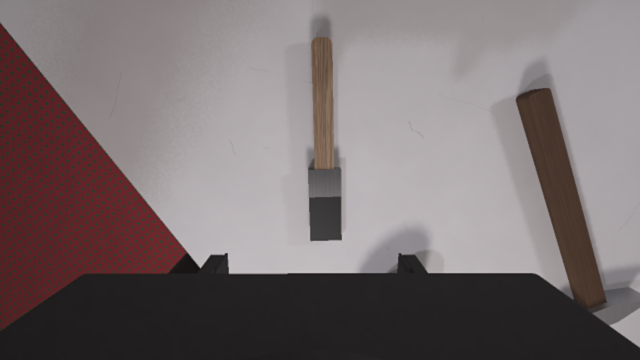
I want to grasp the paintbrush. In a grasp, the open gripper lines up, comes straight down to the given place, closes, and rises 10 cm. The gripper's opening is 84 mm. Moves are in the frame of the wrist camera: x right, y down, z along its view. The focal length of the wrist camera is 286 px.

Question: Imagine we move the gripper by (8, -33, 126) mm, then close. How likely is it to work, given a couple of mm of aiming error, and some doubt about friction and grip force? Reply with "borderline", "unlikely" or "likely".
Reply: borderline

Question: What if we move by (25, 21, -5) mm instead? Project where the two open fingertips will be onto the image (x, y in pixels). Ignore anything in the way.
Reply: (277, 319) and (451, 318)

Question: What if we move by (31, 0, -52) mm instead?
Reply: (274, 325) and (536, 324)

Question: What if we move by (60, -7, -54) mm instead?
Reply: (366, 305) and (630, 304)

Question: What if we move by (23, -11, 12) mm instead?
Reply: (278, 244) and (432, 244)

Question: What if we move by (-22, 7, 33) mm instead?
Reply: (211, 265) and (347, 265)

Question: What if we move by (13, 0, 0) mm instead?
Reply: (254, 272) and (421, 272)

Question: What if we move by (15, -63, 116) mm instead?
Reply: (286, 161) and (379, 161)

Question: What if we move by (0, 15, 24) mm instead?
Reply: (242, 284) and (386, 284)
